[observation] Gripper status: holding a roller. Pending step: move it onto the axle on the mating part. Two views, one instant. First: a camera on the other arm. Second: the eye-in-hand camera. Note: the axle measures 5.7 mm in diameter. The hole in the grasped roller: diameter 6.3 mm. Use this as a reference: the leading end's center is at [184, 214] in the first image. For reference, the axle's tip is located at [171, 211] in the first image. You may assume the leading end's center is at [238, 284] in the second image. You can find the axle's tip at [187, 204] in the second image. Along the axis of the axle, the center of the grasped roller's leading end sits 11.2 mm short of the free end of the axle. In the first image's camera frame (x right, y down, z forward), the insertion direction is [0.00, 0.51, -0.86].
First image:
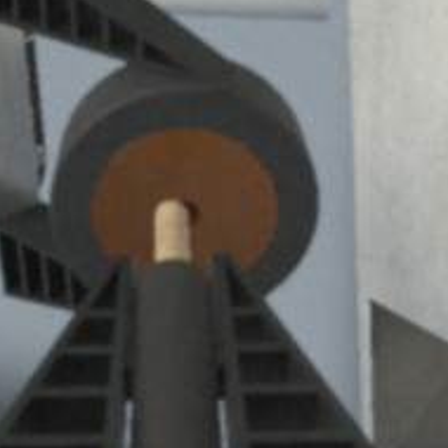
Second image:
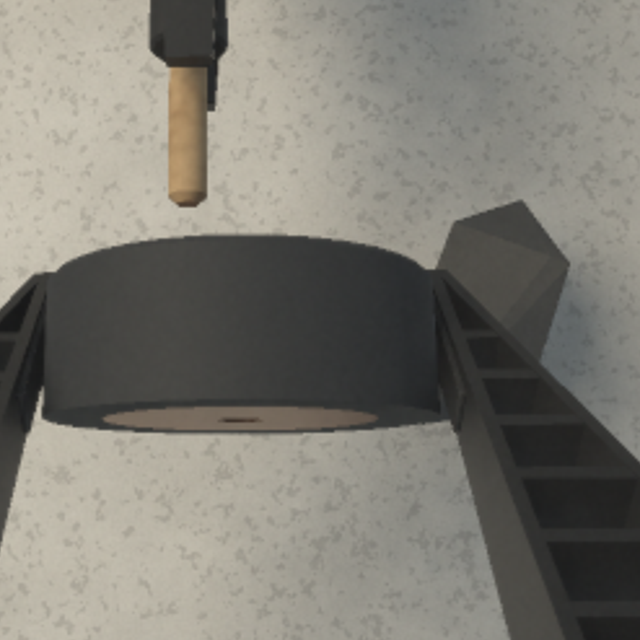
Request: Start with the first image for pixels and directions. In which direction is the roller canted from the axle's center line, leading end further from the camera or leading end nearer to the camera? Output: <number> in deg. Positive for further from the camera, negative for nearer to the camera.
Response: 0
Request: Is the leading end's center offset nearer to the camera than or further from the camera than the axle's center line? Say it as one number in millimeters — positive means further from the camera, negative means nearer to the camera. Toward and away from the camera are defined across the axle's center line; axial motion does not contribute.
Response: 7.3
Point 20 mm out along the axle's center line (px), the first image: [170, 162]
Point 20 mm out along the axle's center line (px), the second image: [187, 342]
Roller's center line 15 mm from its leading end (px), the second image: [239, 389]
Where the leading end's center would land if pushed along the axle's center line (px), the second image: [238, 209]
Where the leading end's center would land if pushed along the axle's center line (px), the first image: [185, 244]
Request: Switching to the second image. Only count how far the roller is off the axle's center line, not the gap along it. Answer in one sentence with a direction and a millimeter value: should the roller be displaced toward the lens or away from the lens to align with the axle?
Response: It should be displaced 2.3 mm toward the lens.
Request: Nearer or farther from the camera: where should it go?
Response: nearer
